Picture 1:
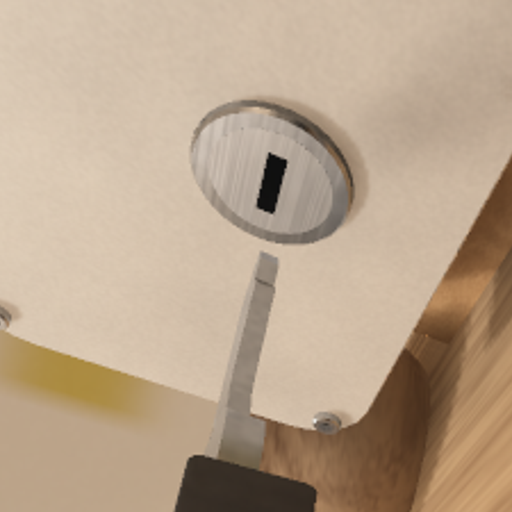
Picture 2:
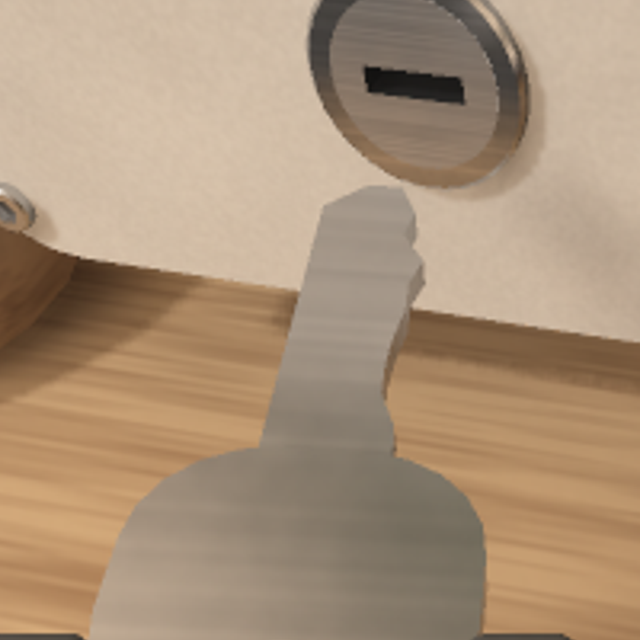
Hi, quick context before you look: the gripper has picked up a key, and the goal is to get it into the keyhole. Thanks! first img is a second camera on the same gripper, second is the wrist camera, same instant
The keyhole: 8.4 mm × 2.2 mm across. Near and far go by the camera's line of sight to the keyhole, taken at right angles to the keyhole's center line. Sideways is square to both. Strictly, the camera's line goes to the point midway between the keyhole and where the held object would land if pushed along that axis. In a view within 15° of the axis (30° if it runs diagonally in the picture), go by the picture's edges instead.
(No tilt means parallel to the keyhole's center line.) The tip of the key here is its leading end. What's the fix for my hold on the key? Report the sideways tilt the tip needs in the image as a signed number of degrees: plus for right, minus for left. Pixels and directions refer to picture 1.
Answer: 1.5°
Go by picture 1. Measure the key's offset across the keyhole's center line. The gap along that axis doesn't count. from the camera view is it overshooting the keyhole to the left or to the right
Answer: to the right
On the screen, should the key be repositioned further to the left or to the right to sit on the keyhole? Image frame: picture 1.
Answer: It should be repositioned further to the left.
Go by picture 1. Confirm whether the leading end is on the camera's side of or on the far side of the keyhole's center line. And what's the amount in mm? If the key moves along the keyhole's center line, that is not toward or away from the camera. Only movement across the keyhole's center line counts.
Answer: Camera's side, 2.3 mm
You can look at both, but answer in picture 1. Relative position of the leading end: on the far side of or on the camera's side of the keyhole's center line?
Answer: Camera's side
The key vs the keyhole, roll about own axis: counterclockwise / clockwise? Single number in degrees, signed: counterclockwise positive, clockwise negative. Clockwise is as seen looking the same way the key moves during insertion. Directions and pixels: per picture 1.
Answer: -5.0
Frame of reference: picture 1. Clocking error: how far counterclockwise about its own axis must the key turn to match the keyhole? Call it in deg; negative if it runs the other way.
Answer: 5.0
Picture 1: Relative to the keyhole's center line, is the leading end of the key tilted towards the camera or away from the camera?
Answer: Away
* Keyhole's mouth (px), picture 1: [271, 184]
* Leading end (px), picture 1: [266, 263]
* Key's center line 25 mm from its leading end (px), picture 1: [228, 430]
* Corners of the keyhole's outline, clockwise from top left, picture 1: [268, 151], [288, 160], [274, 214], [255, 207]
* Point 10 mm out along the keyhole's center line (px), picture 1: [252, 249]
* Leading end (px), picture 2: [386, 198]
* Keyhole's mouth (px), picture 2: [414, 85]
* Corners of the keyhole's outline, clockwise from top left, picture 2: [362, 65], [462, 77], [465, 105], [367, 92]
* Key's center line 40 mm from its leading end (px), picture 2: [294, 627]
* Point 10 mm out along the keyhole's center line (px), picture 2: [368, 149]
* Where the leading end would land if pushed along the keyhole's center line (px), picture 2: [444, 111]
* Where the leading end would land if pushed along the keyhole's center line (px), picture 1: [291, 175]
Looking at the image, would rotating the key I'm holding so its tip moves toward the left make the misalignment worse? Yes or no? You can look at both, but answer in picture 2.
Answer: Yes
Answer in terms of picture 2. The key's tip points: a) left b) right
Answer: a
